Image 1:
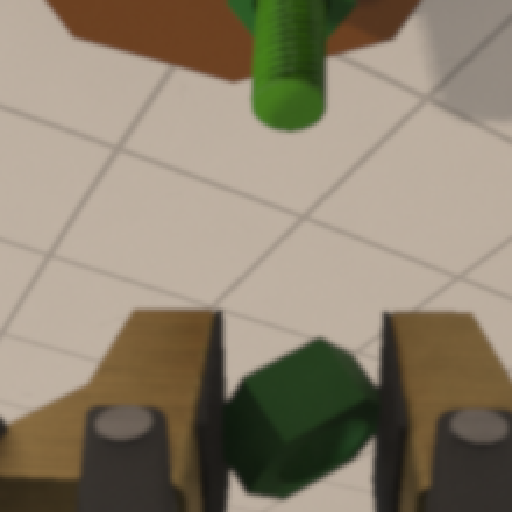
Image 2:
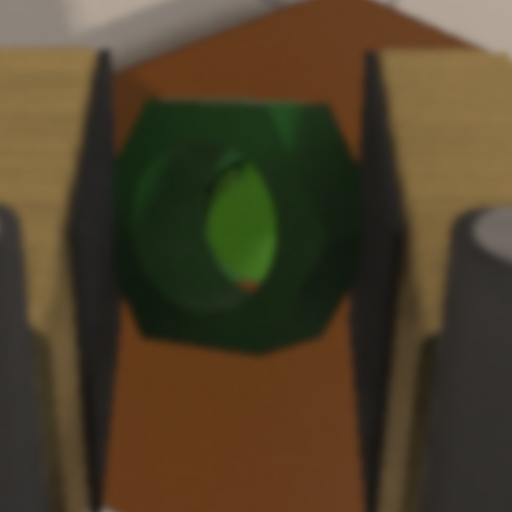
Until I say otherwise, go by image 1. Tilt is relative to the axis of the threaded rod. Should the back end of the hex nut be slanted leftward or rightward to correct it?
It should be slanted leftward.
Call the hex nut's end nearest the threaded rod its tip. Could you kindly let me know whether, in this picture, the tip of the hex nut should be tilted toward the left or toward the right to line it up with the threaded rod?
The tip should be tilted toward the right.
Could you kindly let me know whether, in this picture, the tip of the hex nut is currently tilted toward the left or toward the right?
The tip is tilted toward the left.
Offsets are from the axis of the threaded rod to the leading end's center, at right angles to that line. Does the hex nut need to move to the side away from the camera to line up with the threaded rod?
No
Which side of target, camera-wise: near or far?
Far.
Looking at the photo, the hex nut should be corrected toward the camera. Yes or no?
Yes
